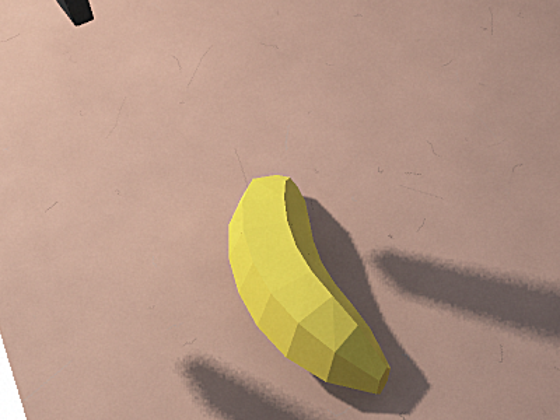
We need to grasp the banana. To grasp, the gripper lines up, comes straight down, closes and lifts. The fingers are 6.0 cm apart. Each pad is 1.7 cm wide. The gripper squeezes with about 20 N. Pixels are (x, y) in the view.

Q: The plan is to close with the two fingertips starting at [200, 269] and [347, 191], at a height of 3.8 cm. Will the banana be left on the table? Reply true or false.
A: true
